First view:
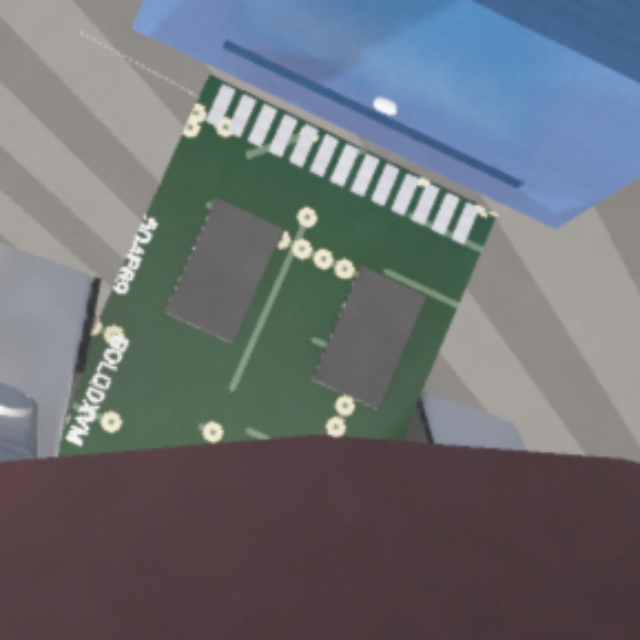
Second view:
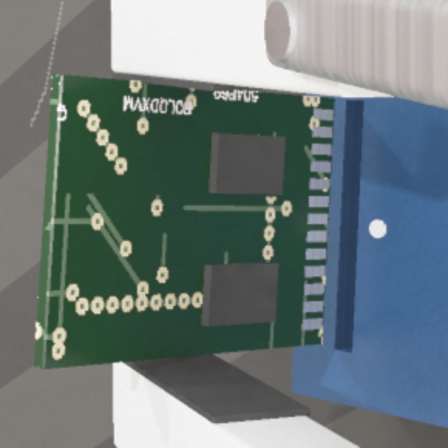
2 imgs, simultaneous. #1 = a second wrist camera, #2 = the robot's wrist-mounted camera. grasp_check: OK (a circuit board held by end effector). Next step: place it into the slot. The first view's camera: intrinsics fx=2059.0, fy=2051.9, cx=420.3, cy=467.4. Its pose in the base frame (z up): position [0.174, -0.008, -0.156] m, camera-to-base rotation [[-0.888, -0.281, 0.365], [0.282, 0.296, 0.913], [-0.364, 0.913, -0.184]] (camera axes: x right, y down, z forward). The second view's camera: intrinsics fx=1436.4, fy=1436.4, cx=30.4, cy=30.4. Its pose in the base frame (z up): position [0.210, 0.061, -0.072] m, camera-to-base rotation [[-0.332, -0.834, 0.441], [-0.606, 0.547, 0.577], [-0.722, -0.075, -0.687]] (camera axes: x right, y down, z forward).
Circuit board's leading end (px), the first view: (354, 145)
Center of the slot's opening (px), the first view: (375, 115)
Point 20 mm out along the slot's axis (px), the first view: (290, 318)
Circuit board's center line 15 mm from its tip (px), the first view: (287, 297)
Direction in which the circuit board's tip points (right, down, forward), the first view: [0.38, -0.91, 0.13]
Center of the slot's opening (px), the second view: (349, 225)
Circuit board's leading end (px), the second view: (324, 219)
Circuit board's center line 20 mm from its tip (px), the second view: (207, 220)
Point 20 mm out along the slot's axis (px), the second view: (242, 228)
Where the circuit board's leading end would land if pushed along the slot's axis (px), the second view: (338, 219)
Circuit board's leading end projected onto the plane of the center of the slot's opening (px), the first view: (366, 117)
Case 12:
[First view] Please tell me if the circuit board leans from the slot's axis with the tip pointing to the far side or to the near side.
Near side
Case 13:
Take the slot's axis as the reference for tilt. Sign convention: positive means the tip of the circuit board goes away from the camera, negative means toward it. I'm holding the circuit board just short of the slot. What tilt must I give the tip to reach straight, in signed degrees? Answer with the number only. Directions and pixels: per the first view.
3
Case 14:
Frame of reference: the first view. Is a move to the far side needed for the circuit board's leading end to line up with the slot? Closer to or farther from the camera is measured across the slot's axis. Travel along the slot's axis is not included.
No
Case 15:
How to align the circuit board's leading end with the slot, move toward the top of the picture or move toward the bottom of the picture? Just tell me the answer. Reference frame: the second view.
Down
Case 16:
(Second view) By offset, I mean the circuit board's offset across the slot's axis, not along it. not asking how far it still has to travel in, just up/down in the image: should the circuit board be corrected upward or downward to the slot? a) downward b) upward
a
